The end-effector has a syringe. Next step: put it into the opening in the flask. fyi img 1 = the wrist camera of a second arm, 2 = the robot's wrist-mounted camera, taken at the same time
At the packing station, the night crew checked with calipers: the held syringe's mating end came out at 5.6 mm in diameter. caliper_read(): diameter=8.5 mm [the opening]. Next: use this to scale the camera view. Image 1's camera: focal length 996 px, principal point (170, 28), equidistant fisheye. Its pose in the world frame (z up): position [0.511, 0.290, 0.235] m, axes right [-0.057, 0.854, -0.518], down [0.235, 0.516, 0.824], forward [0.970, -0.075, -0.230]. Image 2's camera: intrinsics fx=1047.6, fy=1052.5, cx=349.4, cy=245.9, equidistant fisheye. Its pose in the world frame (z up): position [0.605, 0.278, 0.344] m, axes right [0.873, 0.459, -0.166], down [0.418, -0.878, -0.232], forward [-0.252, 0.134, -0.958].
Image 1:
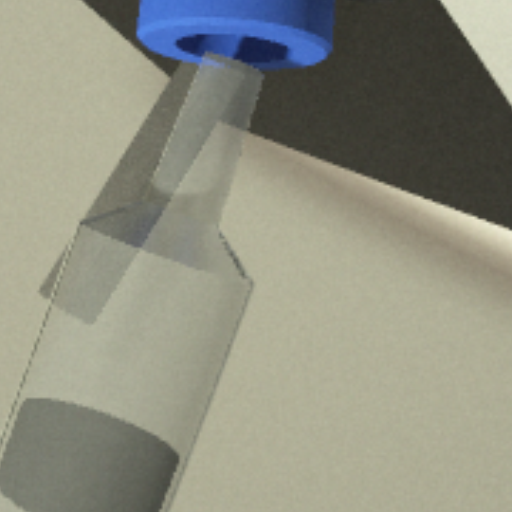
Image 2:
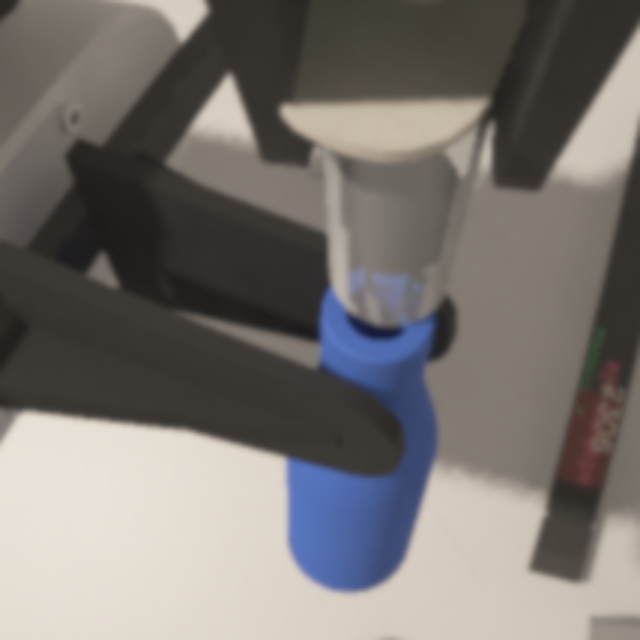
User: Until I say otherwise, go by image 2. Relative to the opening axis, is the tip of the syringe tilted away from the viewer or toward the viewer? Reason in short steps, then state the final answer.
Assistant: If it were straight, the syringe would be seen about 33° from end-on
It's seen about 18° from end-on
Its rear end leans 33 - 18 = 15° toward the viewer, so its tip points away from the viewer
Answer: away
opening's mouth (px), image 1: (233, 48)
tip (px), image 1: (234, 64)
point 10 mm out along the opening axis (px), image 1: (221, 188)
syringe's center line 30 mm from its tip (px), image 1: (92, 454)
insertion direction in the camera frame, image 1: [0.10, -0.97, 0.24]
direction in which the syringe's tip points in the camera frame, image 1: [0.34, -0.93, 0.16]
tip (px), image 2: (386, 309)
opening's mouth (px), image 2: (379, 311)
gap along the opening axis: 0.9 mm
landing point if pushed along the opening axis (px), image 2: (385, 313)
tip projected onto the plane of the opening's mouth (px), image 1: (235, 51)
